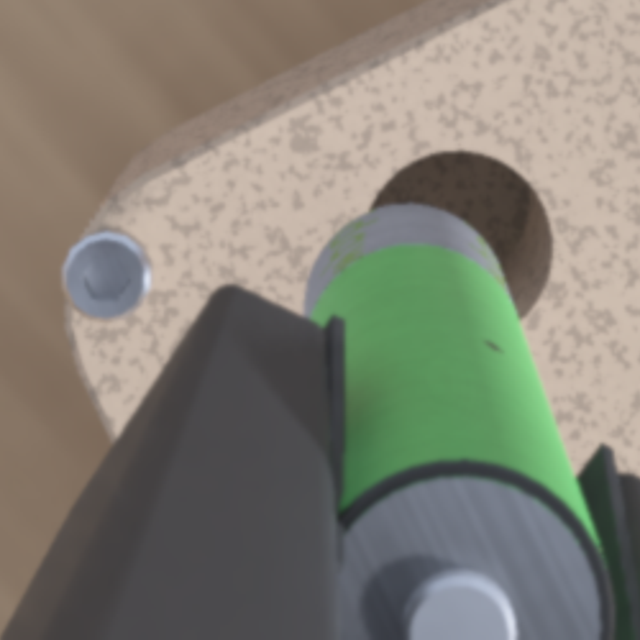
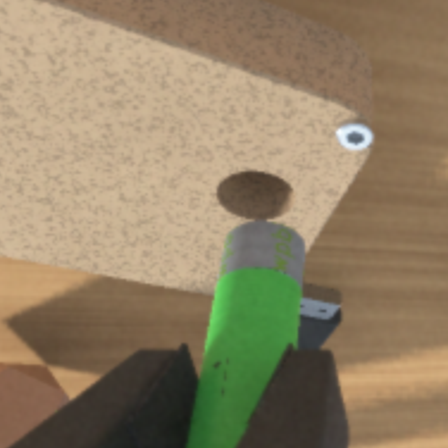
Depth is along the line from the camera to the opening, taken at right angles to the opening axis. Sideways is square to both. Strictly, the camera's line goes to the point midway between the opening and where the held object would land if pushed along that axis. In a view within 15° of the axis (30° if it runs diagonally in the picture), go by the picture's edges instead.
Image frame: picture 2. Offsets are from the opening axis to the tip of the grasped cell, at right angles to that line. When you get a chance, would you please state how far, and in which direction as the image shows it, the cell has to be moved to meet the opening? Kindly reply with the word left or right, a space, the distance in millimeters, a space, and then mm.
left 2.5 mm
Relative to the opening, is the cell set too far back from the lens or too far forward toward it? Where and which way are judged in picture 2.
Too far forward toward the lens, 3.8 mm.
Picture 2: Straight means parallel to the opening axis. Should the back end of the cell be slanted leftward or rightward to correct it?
It should be slanted rightward.
